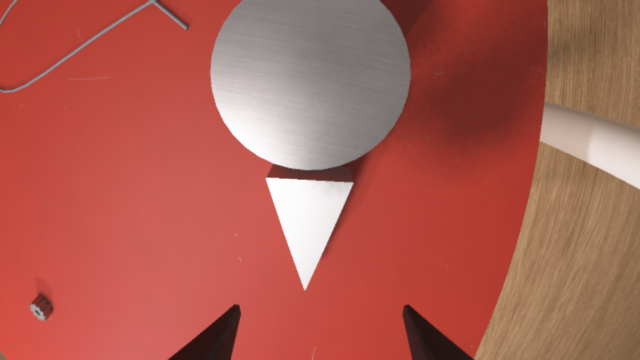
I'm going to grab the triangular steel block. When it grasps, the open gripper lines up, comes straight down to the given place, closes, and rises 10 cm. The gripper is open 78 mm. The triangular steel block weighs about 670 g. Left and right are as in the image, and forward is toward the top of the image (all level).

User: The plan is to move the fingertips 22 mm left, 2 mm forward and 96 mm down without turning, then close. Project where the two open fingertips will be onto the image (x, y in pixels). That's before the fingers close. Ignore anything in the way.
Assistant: (239, 216) and (344, 217)

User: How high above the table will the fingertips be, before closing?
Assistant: 19 mm

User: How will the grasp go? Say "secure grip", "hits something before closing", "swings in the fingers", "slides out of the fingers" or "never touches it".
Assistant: secure grip

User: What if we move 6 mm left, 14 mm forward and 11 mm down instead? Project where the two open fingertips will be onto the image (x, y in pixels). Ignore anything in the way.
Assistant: (229, 272) and (390, 273)

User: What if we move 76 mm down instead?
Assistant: (264, 232) and (379, 232)

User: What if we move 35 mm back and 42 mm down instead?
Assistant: (261, 303) and (382, 304)

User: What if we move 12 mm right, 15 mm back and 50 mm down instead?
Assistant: (278, 272) and (401, 271)
